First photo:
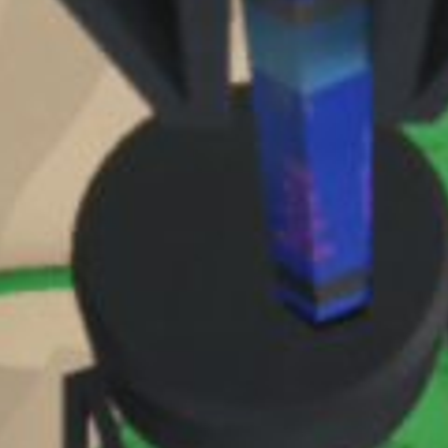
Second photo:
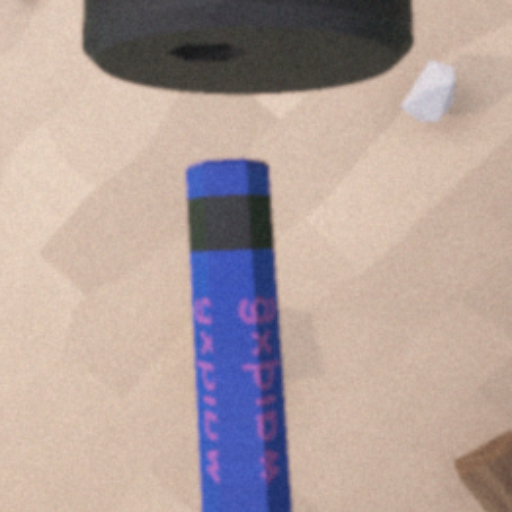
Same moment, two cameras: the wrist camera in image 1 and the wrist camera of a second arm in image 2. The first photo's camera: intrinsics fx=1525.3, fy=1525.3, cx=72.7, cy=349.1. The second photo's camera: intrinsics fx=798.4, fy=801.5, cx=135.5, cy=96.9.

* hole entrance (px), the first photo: (325, 287)
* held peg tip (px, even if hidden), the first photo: (323, 277)
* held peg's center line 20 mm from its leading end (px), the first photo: (317, 179)
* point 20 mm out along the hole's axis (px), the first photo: (333, 196)
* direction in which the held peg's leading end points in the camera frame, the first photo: [0.17, 0.34, 0.92]
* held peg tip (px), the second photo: (226, 162)
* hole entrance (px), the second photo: (207, 52)
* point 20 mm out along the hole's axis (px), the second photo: (206, 230)
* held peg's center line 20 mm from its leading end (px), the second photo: (238, 360)
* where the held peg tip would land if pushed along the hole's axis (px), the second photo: (227, 43)
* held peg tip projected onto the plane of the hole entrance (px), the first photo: (319, 331)
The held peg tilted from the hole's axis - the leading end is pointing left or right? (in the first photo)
right
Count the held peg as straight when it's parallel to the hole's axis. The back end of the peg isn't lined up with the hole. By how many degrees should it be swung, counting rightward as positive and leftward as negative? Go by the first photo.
+3°
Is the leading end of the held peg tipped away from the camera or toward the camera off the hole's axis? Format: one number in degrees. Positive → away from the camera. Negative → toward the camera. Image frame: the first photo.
1
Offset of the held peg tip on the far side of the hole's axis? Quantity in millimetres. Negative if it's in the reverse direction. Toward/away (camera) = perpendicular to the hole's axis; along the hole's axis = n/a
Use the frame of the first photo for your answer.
-5
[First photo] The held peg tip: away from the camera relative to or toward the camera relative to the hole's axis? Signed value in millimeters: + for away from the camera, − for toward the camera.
-5
